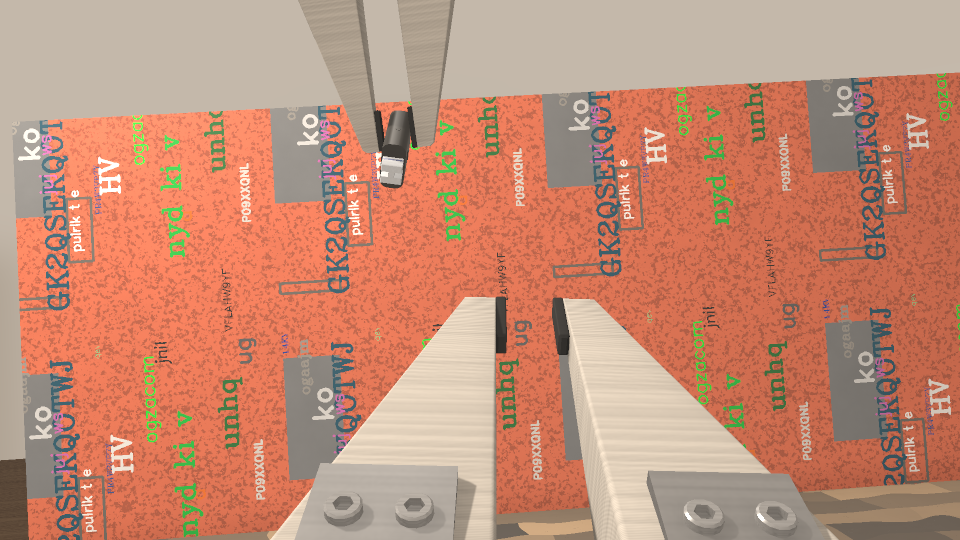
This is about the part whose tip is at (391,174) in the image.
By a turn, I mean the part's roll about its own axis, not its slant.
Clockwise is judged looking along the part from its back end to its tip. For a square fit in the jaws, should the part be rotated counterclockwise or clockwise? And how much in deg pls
clockwise, 16 deg
